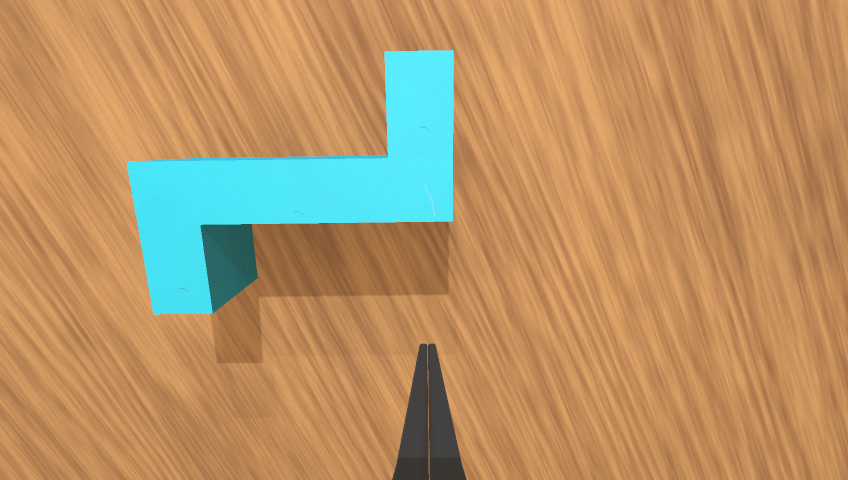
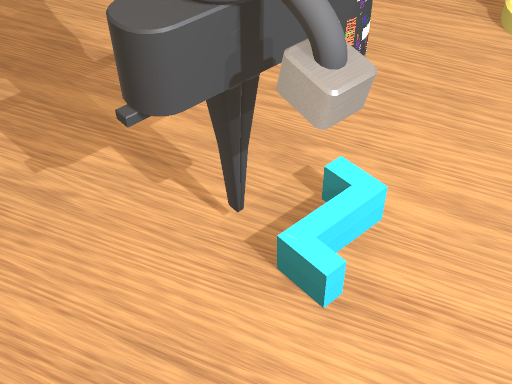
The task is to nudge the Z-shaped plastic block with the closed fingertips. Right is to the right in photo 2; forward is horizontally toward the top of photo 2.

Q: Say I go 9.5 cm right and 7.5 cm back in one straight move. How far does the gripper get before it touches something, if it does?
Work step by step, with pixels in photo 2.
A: Path of the gripper's tip: (236, 207) to (412, 306)
Height above the table: 1.3 cm to 1.3 cm
After 4.0 cm, a finger hits the Z-shaped plastic block at (298, 221).
Answer: About 4.0 cm
